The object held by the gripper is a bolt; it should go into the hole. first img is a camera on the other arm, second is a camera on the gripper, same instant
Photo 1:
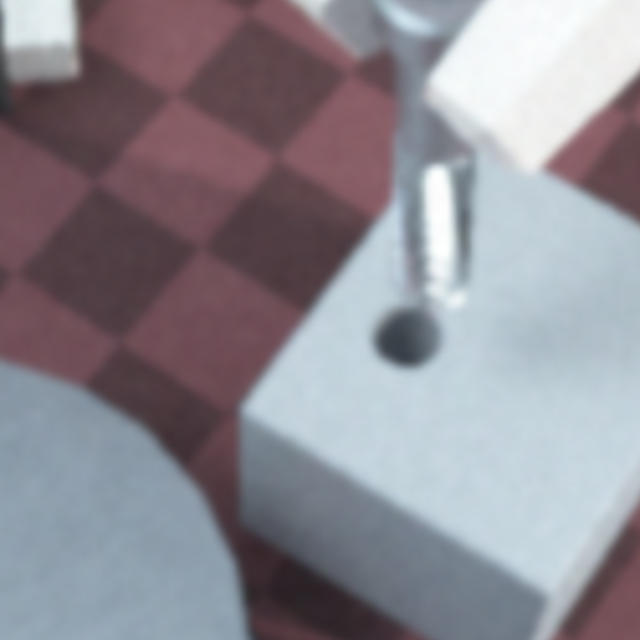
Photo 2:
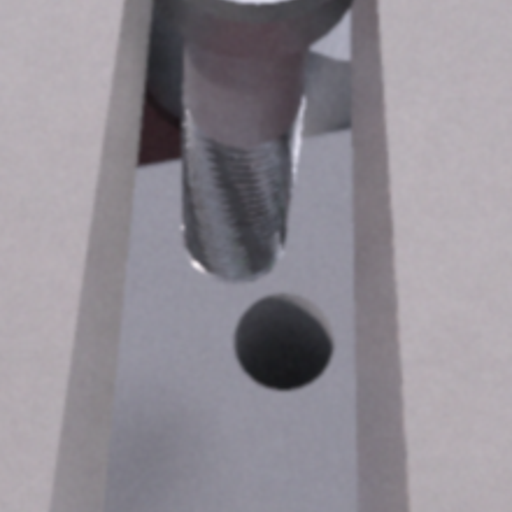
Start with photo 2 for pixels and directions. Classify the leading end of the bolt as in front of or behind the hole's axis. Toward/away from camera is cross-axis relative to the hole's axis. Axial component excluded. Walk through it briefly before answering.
Photo 2: leading end at (233, 235), hole at (283, 341)
Photo 1: leading end at (429, 280), hole at (406, 336)
Let g be the gap along the axis, d the offset away from photo 2's camera, and s the offset to the right in photo 2
s ≈ -3.0 mm
In photo 2 it looks 8.0 mm out along the axis: 0.32 g + 0.95 d + 0.03 s = 8.0
In photo 1 it looks 6.0 mm out along the axis: 0.47 g - 0.77 d + 0.42 s = 6.0
Solving: g = 18.9 mm, d = 2.1 mm
Final answer: Behind
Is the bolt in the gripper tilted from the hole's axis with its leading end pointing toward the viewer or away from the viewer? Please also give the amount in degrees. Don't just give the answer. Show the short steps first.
If it were straight, the bolt would be seen about 22° from end-on
It's seen about 21° from end-on
Its back end leans 22 - 21 = 1° toward the viewer, so its leading end points away from the viewer
Final answer: Away, 1 degree
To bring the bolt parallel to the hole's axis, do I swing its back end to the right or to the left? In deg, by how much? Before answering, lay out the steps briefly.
Leading end at (233, 235)
30 mm back along its center line: (245, 61)
If it were straight, that would be at (209, 57)
The difference has a component of 35.3 px to the right
At about 16.01 px/mm, that's 35.3 / 16.01 = 2.2 mm
Its back end leans asin(2.2 / 30) = 4° that way, so its leading end points to the left
Final answer: Left, 4 degrees
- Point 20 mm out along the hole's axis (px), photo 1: (419, 246)
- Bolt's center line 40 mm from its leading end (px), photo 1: (441, 37)
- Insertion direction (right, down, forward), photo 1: [0.02, 0.35, 0.94]
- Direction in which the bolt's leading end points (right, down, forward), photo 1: [0.07, 0.40, 0.91]
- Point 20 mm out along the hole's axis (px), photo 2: (275, 253)
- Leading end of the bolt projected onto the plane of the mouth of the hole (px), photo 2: (245, 320)
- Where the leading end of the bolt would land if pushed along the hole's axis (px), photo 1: (416, 364)
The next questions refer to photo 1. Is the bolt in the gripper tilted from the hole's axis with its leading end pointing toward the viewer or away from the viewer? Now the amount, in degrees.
Toward, 3 degrees
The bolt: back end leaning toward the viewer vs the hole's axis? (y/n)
No
